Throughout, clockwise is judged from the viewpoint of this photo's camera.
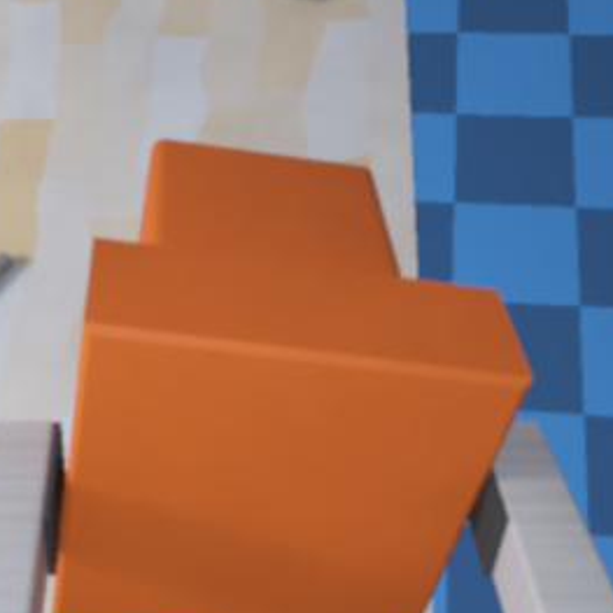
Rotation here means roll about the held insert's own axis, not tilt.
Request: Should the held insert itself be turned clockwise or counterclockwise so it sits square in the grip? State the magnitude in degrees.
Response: 8 degrees counterclockwise
